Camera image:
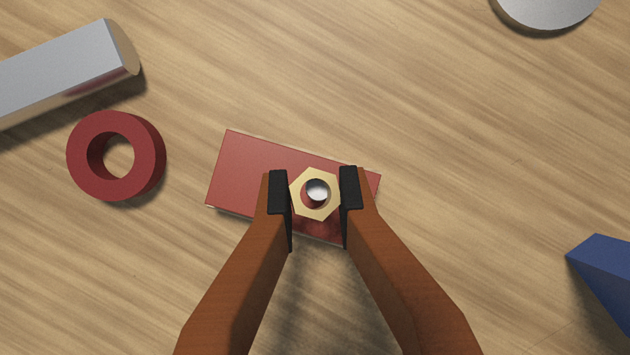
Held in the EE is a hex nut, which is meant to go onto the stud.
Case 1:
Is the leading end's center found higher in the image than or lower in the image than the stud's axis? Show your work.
Leading end at [312, 194], stud at [318, 187]
Gap along the axis ≈ 1.2 mm
Pushed straight on, it lands at [312, 193]
Its miss has a component of 6.5 px toward the bottom of the picture
Scale that way ≈ 2.83 px/mm
Offset = 6.5 / 2.83 = 2.3 mm
So: Lower

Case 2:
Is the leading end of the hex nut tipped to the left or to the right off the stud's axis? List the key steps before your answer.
Leading end at [312, 194]
10 mm back along its center line: [316, 194]
If it were straight, that would be at [312, 194]
The difference has a component of 4.0 px to the right
At about 3.07 px/mm, that's 4.0 / 3.07 = 1.3 mm
Its tail end leans asin(1.3 / 10) = 7° that way, so its leading end points to the left
So: Left

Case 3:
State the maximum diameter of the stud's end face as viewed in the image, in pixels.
27 px

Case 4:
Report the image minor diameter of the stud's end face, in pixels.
27 px

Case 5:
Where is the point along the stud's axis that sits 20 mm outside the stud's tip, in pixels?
[319, 187]

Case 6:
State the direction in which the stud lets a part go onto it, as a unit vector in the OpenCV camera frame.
[0.01, 0.01, 1.00]
